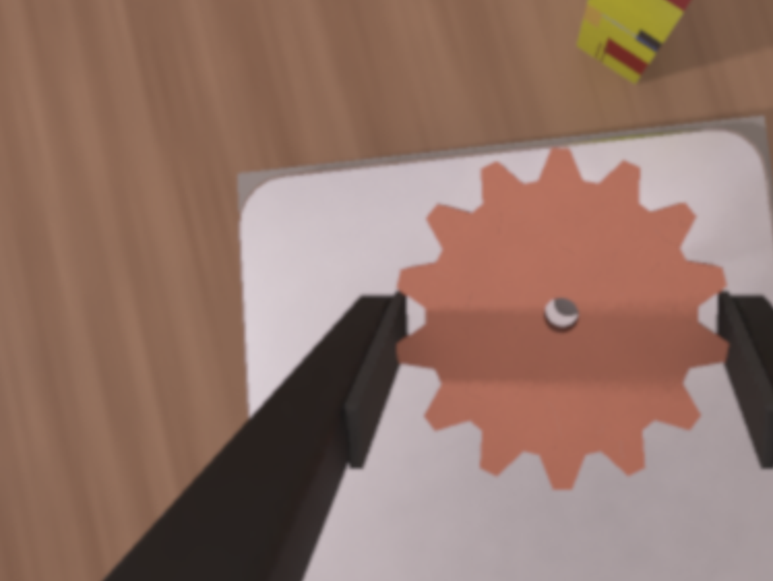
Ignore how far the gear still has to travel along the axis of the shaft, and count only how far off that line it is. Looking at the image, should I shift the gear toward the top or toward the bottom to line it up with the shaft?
Shift it toward the top of the image.

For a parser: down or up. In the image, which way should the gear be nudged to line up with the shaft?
up

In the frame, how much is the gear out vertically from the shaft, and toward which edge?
1 mm, toward the bottom edge

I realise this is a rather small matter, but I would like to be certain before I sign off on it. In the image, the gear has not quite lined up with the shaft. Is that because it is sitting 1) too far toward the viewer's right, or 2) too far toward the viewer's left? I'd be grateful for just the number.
2
